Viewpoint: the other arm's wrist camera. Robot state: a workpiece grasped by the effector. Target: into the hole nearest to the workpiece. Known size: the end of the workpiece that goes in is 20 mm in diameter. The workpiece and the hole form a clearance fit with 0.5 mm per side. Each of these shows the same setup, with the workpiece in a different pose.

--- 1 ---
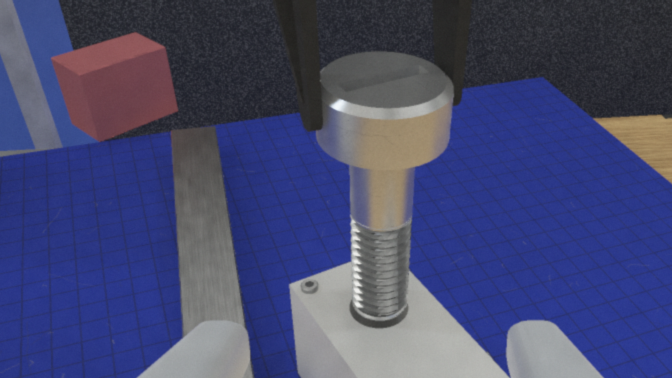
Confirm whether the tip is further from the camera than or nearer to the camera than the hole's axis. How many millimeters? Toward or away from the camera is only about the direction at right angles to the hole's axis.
0 mm
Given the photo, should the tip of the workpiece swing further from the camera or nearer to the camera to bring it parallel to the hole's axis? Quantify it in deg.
0°
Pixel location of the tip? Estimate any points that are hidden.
x=379, y=302
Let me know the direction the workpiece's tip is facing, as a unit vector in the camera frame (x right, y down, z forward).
[-0.05, 0.75, 0.66]
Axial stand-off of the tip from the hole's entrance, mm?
2 mm

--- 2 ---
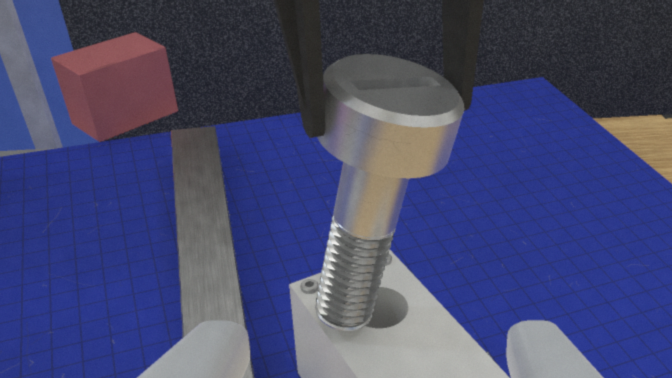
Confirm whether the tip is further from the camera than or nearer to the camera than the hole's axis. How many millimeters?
7 mm nearer
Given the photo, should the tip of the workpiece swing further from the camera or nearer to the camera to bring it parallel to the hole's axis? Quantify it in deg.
1° further
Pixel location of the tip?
x=343, y=311
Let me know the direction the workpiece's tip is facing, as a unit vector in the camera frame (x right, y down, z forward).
[-0.24, 0.75, 0.62]
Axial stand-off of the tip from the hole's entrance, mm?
5 mm

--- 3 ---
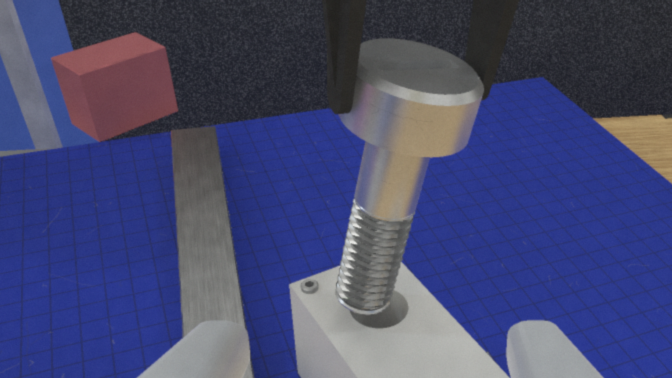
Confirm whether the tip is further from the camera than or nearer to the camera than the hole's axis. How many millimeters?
2 mm nearer
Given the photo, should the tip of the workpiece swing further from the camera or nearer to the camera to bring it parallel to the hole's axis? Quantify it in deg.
2° further
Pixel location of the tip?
x=362, y=296
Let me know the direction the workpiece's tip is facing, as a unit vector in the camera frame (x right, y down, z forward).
[-0.23, 0.76, 0.61]
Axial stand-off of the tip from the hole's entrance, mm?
7 mm

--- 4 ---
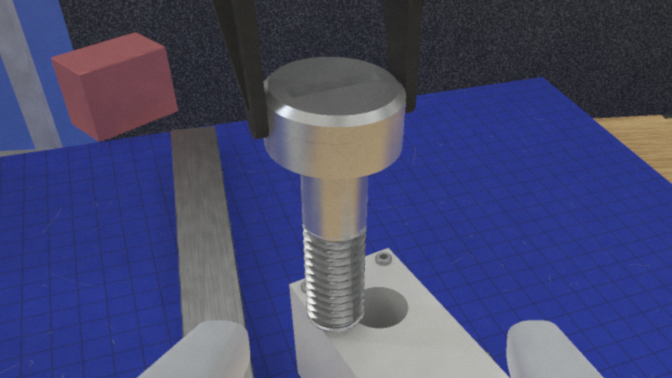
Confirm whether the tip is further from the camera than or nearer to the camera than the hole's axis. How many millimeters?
5 mm nearer
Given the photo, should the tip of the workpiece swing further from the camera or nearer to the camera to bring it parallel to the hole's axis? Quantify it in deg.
0°
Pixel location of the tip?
x=335, y=312
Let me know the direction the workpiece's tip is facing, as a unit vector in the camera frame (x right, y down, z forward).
[-0.08, 0.75, 0.66]
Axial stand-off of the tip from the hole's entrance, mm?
3 mm

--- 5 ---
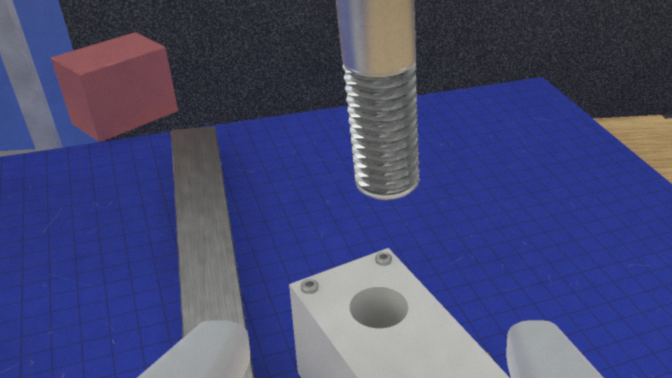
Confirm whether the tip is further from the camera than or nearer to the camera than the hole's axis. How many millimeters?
1 mm further
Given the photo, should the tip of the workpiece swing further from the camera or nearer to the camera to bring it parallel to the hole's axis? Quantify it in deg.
2° nearer
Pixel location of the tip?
x=387, y=181
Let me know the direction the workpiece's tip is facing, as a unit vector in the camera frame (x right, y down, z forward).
[0.02, 0.72, 0.69]
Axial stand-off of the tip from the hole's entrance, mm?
53 mm

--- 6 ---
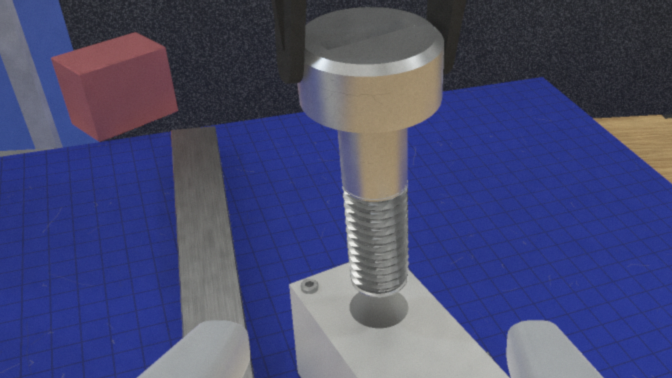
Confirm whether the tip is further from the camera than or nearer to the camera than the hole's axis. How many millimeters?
3 mm nearer
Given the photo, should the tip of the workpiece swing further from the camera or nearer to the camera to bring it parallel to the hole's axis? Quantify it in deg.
1° nearer
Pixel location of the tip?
x=379, y=278
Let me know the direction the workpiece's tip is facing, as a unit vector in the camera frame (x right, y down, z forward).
[-0.01, 0.73, 0.68]
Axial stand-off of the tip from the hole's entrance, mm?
16 mm

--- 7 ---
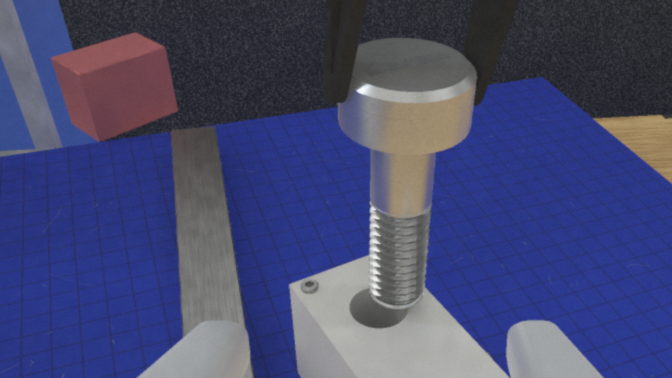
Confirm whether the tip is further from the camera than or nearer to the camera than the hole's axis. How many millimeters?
3 mm further
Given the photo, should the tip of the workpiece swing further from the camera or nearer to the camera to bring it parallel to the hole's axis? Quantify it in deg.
0°
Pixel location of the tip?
x=396, y=290
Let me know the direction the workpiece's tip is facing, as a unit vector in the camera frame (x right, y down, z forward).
[-0.06, 0.75, 0.66]
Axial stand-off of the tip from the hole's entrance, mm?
5 mm

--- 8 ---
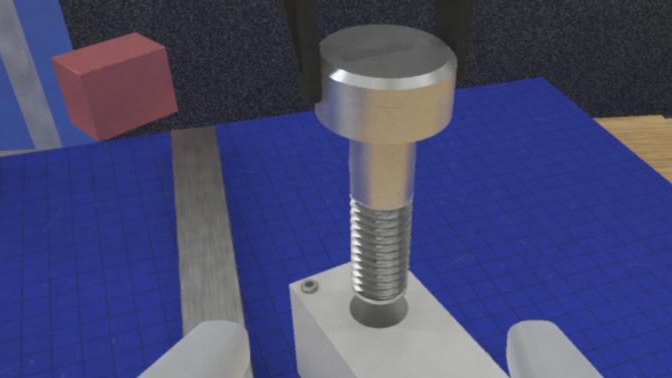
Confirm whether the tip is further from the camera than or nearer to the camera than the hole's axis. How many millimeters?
0 mm
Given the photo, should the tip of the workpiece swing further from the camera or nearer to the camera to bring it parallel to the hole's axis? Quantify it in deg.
0°
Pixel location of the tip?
x=379, y=286
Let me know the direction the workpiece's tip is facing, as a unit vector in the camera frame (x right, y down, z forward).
[-0.06, 0.75, 0.66]
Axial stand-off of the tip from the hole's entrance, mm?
10 mm
